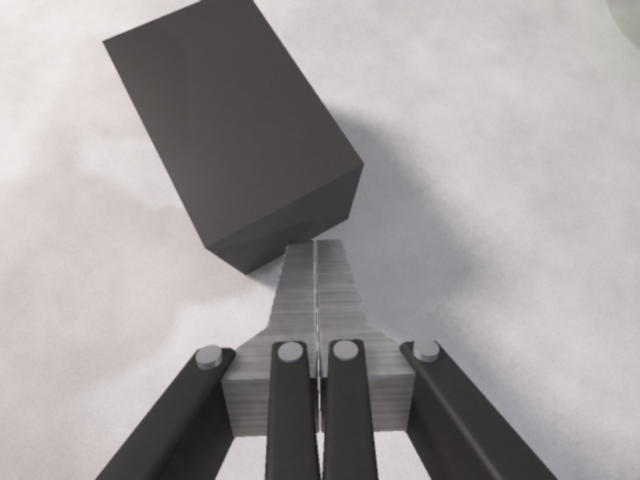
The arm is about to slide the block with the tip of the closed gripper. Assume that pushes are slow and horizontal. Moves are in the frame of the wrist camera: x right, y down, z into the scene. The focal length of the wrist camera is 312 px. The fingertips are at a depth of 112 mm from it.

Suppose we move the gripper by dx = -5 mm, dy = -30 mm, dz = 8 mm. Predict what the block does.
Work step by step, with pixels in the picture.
The push goes from [315, 260] to [303, 180].
In the picture, it goes mostly up.
The center of mass is at [244, 143]. Projected to the push's height, it's at [237, 126].
The push's line passes right of the center of mass.
Pushing up, right of the center of mass, turns it counterclockwise.
Answer: It slides, and turns counterclockwise by about 10° (seen from above).
